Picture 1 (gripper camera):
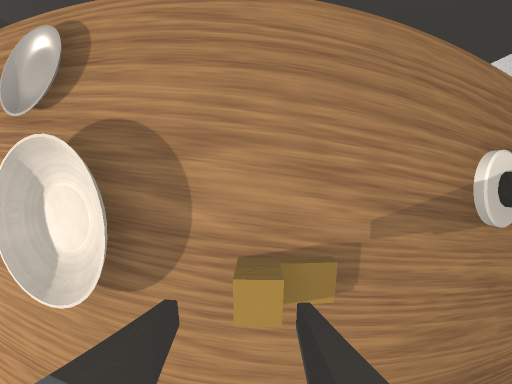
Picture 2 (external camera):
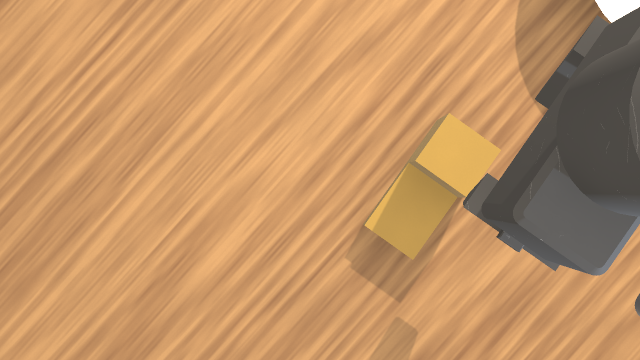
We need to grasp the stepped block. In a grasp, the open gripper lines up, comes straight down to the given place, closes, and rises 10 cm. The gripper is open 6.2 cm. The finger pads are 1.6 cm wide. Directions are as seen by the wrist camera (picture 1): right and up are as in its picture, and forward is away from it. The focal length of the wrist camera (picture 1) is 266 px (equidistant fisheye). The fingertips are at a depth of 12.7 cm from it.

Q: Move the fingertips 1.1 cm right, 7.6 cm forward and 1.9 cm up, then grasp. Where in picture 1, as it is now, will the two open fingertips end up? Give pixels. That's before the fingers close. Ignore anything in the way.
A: (217, 248) and (297, 248)

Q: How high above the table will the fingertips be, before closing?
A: 2.7 cm

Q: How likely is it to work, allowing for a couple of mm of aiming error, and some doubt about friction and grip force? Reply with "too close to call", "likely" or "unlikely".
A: unlikely
